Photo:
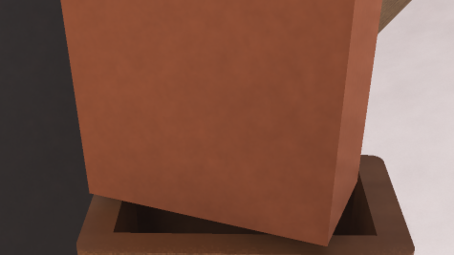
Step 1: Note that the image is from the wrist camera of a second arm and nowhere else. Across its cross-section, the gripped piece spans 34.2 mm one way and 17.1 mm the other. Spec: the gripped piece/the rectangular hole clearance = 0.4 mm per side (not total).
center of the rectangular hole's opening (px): (244, 198)
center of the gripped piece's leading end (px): (225, 187)
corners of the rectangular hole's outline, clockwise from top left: (131, 166), (357, 168), (377, 235), (113, 232)
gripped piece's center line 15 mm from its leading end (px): (224, 86)
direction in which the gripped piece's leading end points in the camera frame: [0.00, 0.80, 0.60]
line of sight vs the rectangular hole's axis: 58°
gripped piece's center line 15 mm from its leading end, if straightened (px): (224, 86)
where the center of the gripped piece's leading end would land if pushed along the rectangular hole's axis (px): (225, 197)
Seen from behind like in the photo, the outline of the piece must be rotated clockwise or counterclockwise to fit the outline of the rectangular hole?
counterclockwise
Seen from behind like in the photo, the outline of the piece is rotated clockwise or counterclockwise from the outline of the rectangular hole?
clockwise
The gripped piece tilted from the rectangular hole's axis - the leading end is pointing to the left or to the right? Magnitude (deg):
0°
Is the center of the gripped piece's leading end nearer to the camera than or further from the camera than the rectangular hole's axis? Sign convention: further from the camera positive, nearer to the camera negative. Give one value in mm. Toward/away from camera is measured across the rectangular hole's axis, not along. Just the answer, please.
0.2
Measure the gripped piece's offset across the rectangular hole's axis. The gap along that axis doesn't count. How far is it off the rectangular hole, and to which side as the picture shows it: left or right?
2.8 mm to the left
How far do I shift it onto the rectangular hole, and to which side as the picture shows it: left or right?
2.8 mm to the right
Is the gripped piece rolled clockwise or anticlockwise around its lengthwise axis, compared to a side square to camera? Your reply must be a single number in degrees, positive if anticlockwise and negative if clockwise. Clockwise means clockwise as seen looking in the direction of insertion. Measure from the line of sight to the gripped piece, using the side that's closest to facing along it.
-22
